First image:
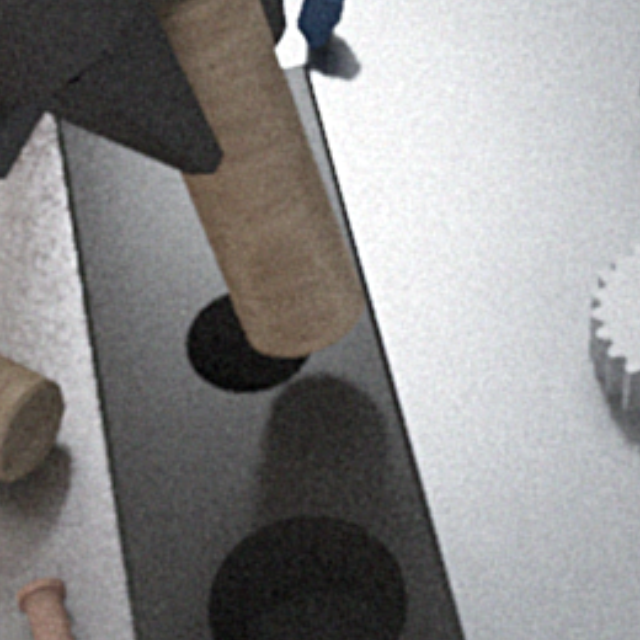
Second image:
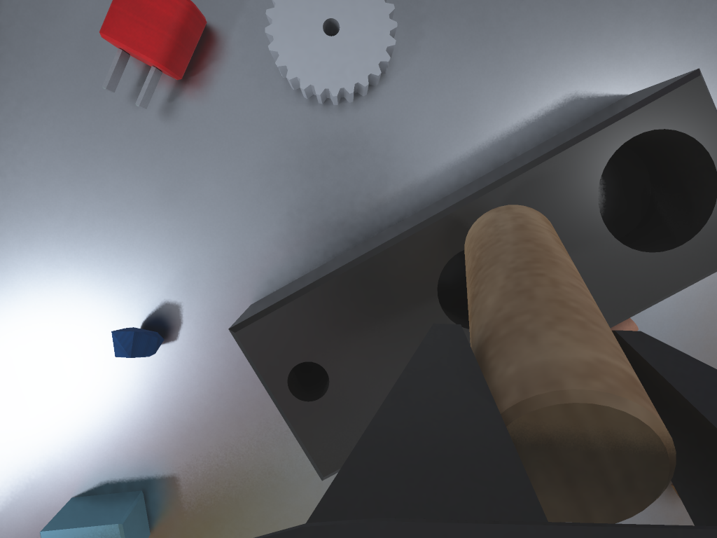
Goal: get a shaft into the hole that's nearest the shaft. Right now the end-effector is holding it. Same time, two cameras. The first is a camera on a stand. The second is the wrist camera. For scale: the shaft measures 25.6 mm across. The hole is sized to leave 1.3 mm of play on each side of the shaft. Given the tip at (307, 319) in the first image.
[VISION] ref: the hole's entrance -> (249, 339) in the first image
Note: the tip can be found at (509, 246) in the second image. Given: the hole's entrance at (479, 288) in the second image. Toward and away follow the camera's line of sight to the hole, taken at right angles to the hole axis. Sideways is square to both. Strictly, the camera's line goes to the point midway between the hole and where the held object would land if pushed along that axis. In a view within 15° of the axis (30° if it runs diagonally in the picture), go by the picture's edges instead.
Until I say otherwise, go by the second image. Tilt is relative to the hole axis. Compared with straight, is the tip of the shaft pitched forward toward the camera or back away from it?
The tip is pitched back away from the camera.
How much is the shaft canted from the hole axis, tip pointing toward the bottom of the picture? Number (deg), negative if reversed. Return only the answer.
-20
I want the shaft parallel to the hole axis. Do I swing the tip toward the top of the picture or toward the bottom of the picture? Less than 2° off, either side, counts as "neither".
down
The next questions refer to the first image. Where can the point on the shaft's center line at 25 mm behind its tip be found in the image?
(270, 223)
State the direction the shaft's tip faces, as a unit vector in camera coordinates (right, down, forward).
[0.29, 0.75, 0.59]
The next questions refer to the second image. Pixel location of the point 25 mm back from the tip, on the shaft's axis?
(520, 284)
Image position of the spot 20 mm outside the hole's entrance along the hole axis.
(499, 301)
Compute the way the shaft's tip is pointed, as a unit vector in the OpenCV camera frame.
[0.18, -0.42, 0.89]
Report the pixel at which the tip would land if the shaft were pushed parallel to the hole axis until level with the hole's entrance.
(491, 241)
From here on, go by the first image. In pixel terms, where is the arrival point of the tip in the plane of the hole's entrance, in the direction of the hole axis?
(314, 367)
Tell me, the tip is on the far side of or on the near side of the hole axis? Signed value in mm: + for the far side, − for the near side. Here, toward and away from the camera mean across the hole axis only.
-9.9
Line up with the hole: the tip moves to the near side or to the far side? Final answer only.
far side
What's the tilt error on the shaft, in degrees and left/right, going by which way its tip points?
10° right
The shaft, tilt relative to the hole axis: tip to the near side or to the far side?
near side
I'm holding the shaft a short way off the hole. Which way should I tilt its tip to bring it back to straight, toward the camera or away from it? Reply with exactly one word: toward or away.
away
